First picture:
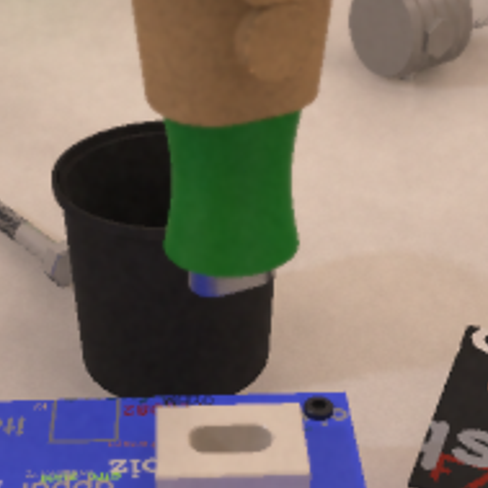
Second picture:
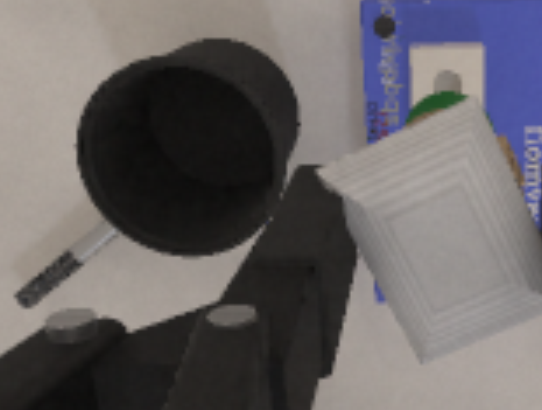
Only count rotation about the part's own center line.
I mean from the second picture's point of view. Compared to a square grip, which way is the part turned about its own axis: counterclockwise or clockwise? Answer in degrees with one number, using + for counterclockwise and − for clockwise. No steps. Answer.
+24
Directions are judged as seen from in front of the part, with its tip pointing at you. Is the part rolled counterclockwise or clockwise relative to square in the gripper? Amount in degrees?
24 deg clockwise
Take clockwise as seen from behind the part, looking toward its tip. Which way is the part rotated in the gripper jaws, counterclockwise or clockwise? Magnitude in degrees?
24 deg counterclockwise
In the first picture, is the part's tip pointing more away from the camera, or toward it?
away
